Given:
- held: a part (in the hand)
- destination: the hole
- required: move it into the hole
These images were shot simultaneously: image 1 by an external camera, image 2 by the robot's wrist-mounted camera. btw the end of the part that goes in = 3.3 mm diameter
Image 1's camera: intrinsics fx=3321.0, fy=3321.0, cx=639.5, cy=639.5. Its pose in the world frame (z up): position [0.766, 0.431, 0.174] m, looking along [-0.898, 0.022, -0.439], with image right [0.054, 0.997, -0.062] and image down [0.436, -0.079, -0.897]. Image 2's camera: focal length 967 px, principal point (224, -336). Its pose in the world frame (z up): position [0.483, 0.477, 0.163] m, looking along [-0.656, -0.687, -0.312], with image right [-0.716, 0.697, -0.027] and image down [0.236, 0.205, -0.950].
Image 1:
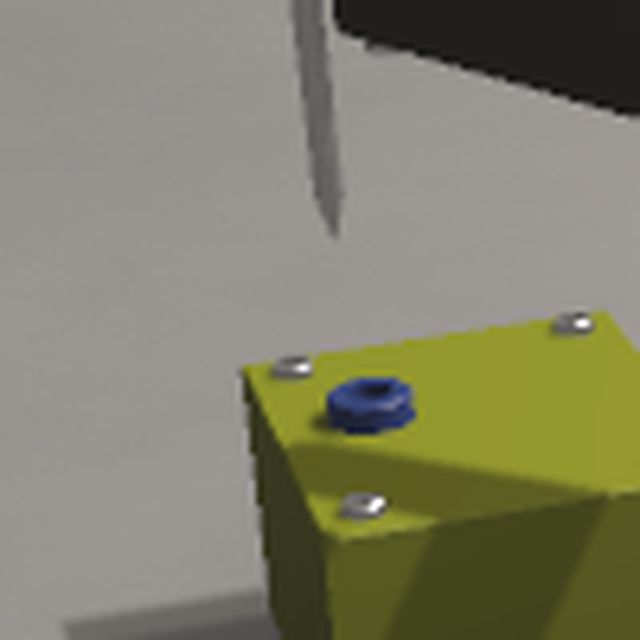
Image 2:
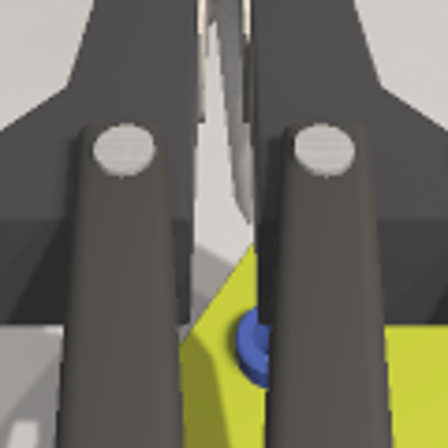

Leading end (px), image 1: (334, 237)
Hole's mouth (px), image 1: (369, 391)
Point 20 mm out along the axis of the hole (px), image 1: (351, 223)
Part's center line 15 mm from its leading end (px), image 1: (319, 108)
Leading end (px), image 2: (250, 225)
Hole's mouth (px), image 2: (272, 335)
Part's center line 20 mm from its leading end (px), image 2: (238, 105)
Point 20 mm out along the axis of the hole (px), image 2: (270, 220)
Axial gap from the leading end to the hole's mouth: 19.1 mm
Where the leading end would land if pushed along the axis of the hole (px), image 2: (252, 334)
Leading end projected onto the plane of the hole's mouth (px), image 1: (351, 398)

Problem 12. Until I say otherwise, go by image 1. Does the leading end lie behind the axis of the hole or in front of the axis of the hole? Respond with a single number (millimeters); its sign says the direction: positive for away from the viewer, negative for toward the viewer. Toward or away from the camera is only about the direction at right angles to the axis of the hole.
-1.6

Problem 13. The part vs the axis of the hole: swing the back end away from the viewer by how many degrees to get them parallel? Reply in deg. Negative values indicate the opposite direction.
4

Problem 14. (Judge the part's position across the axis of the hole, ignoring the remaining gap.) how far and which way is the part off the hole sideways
2.0 mm left

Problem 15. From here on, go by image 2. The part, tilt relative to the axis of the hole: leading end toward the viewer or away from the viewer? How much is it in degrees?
3° away
